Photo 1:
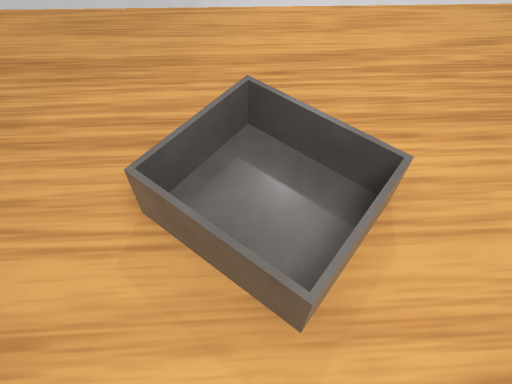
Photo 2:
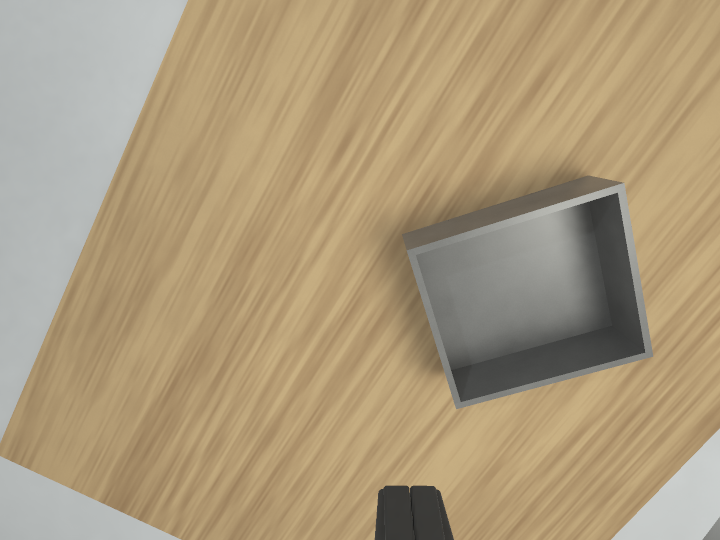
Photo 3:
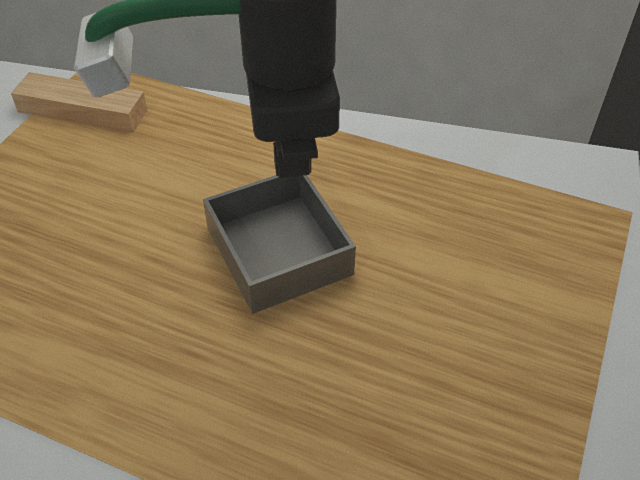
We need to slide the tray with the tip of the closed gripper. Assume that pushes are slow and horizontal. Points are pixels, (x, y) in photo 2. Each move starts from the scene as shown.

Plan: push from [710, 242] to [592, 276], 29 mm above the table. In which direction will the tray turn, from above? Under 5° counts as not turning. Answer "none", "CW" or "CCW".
none

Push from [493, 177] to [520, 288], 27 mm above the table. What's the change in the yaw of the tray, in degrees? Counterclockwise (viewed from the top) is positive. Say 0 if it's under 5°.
0

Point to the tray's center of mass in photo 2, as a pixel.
[519, 289]
